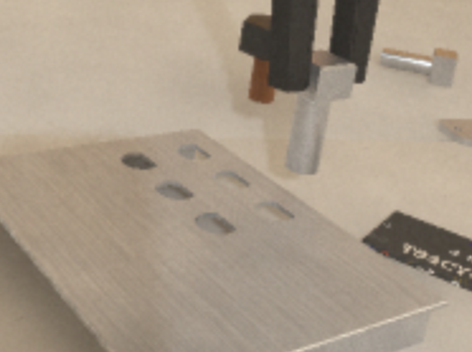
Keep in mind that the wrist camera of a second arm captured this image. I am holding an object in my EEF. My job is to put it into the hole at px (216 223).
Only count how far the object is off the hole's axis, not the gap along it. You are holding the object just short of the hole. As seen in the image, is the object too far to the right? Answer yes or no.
Yes
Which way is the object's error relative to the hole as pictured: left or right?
Right
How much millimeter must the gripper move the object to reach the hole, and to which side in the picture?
22.7 mm to the left
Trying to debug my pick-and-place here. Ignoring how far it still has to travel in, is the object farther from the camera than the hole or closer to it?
Farther
